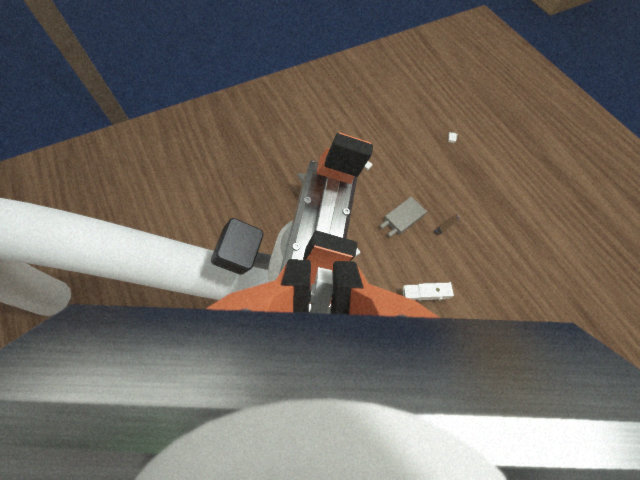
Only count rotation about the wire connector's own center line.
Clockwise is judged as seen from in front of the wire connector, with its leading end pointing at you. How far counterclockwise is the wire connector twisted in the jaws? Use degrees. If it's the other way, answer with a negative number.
+10

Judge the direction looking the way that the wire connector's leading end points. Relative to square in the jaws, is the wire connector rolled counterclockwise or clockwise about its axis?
Clockwise

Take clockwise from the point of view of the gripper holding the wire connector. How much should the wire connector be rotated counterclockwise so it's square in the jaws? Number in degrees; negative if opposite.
+10

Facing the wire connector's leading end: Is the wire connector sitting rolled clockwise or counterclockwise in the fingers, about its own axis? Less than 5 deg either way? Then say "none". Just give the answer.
Counterclockwise
